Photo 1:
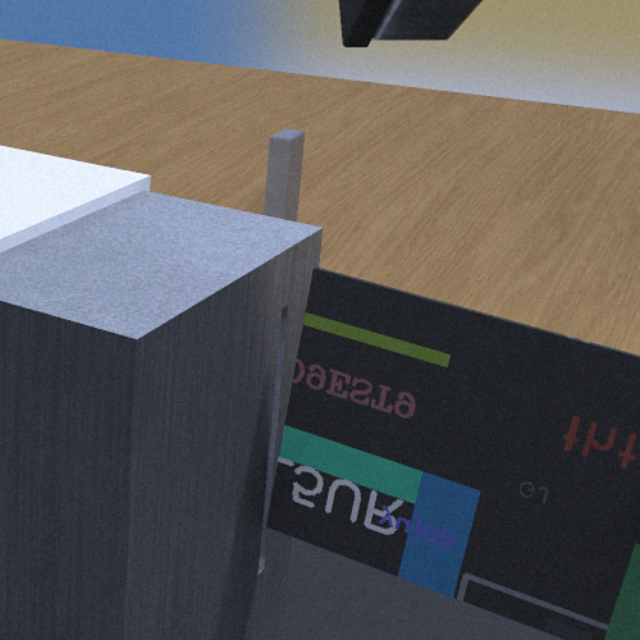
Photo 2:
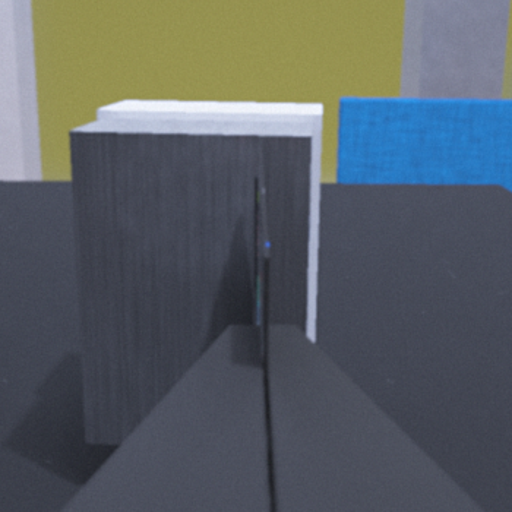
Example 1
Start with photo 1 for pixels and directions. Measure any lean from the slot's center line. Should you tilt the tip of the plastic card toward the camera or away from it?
away
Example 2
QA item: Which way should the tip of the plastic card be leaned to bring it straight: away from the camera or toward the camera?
The tip should be leaned 6.6° away from the camera.
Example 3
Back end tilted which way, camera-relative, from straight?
Away from the camera.
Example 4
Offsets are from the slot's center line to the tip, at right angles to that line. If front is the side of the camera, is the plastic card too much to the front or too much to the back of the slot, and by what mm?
Too much to the front, 4 mm.
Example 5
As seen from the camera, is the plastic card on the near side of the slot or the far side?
near
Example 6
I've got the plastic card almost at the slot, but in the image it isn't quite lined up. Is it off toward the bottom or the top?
top
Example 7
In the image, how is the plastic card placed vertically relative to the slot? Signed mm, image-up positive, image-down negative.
+8 mm
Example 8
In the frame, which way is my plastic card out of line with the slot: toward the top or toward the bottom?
top
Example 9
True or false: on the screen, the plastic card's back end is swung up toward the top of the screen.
False
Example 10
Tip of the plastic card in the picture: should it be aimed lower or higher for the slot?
lower
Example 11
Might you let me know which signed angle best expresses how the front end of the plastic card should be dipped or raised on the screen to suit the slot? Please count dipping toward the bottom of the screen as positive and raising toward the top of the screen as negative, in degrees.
+1.7°
